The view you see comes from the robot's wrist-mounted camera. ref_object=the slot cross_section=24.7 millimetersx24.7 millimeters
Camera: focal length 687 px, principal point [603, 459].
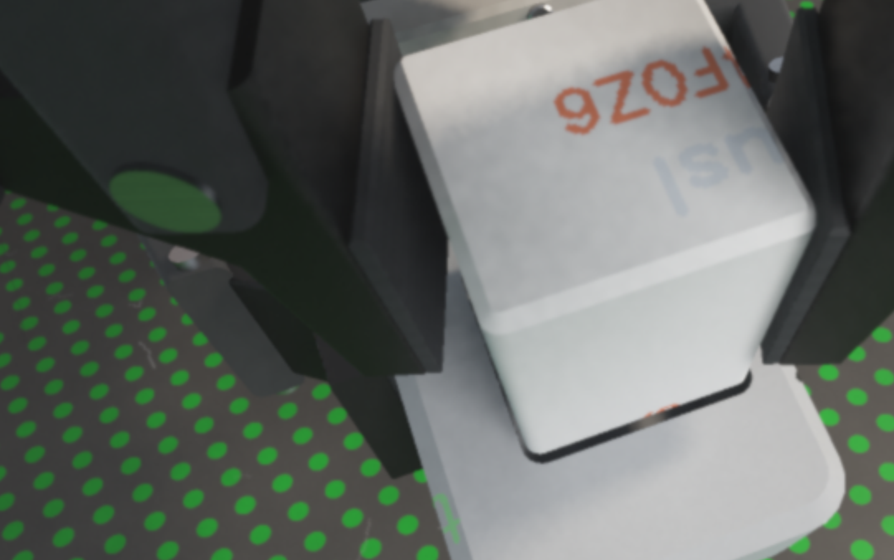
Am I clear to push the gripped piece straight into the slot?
Yes. It's lined up and straight, so slide it straight in.

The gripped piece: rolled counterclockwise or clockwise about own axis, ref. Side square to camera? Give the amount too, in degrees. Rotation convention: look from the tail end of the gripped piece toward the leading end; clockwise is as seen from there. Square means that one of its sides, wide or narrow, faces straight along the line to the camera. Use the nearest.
Counterclockwise, 19.0 degrees

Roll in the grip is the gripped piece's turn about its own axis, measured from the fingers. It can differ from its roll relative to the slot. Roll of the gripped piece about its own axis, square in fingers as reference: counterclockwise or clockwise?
Counterclockwise

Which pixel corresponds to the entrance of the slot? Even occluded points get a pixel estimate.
[602, 323]

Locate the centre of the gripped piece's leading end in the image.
[601, 322]

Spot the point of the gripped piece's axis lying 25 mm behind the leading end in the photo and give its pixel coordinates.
[596, 151]

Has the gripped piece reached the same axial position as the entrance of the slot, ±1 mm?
Yes

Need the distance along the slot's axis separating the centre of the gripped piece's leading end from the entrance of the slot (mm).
0 mm

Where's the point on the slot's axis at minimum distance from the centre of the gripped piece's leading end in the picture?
[602, 323]

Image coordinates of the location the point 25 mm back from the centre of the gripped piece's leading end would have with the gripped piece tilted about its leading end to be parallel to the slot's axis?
[597, 151]
